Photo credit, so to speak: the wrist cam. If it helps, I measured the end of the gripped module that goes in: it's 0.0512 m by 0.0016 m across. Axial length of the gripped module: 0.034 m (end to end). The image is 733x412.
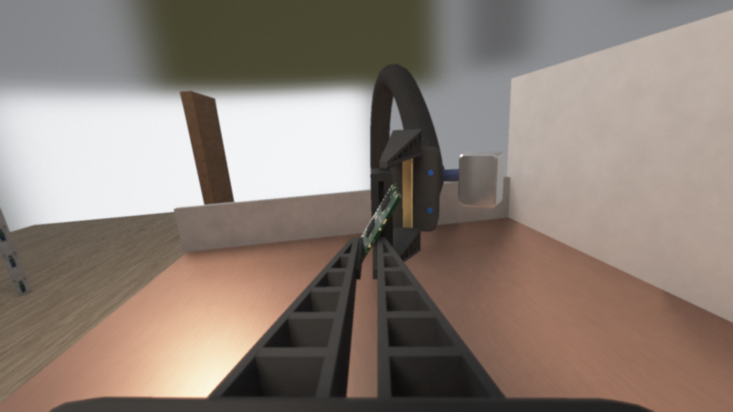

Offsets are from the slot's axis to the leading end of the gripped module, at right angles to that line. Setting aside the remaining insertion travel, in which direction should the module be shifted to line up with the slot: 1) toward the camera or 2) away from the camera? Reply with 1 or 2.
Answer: 2

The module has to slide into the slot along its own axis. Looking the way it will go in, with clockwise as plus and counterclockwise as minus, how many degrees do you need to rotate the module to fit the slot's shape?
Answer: -31°

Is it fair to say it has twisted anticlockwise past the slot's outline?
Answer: No

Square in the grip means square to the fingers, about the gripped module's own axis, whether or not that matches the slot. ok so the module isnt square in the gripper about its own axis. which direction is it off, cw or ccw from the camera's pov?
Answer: cw

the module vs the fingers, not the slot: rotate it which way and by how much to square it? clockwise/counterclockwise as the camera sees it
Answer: counterclockwise, 31°
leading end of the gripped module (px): (369, 224)
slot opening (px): (382, 227)
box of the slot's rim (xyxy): [378, 181, 385, 269]
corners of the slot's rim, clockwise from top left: (378, 181), (383, 181), (385, 269), (380, 269)
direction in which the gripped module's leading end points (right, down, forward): [0.04, -0.24, 0.97]
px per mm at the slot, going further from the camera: 1.7
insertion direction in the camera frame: [0.04, -0.24, 0.97]
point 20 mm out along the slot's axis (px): (383, 239)
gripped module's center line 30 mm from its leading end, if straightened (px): (368, 246)
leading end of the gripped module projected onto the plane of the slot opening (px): (370, 218)
